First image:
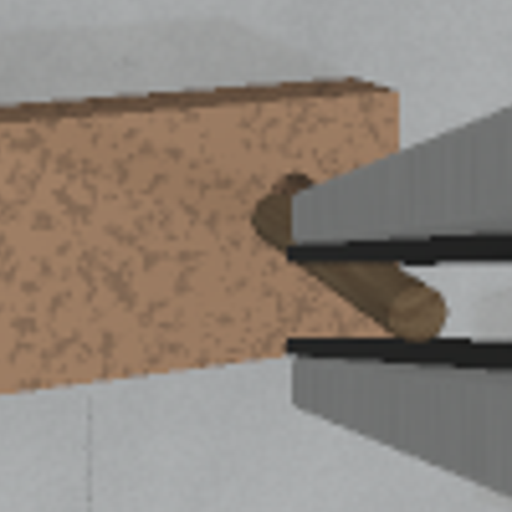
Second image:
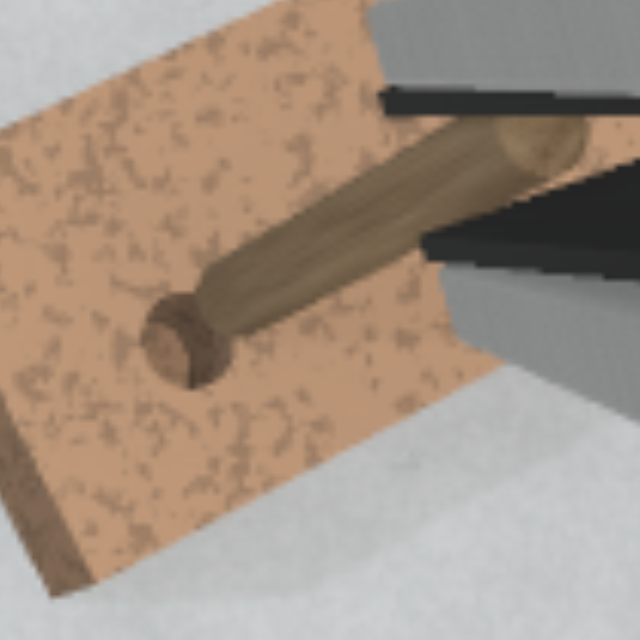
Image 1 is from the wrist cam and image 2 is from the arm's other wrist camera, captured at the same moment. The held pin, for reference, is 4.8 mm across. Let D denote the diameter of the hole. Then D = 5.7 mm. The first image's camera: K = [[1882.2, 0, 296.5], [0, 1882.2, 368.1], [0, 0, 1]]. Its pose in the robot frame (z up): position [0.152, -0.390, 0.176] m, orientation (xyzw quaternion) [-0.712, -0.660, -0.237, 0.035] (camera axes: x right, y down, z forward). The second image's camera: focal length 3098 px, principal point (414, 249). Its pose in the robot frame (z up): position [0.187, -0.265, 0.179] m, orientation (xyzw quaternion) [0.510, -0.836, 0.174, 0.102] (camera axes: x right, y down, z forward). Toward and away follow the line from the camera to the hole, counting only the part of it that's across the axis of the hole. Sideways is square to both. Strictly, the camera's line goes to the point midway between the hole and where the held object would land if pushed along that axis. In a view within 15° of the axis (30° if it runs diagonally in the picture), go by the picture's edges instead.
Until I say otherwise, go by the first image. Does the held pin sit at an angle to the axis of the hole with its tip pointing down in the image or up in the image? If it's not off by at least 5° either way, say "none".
none

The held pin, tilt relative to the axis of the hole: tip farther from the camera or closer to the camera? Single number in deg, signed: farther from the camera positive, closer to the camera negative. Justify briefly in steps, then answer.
Tip at (273, 216)
30 mm back along its center line: (379, 289)
If it were straight, that would be at (410, 287)
The difference has a component of 26.2 px closer to the camera
At about 10.77 px/mm, that's 26.2 / 10.77 = 2.4 mm
Its tail end leans asin(2.4 / 30) = 5° that way, so its tip points farther from the camera
Answer: 5

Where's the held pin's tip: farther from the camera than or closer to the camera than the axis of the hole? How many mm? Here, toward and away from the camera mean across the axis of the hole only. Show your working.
The first image: tip at (273, 216), hole at (293, 201)
The second image: tip at (231, 300), hole at (188, 340)
Let g be the gap along the axis, d the offset away from the first image's camera, and s the offset downward in the first image
s ≈ 2.2 mm
In the first image it looks -1.1 mm out along the axis: 0.42 g + 0.91 d - 0.01 s = -1.1
In the second image it looks 3.2 mm out along the axis: 0.32 g - 0.8 d + 0.51 s = 3.2
Solving: g = 1.6 mm, d = -1.9 mm
Answer: 1.9 mm closer
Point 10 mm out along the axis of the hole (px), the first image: (335, 221)
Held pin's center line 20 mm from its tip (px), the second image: (375, 219)
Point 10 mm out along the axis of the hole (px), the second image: (240, 310)
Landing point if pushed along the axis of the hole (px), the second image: (222, 305)
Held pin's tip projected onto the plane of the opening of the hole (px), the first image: (267, 213)

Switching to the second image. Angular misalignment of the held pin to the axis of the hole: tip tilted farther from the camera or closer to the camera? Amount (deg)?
5° closer

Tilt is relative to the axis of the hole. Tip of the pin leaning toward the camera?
Yes
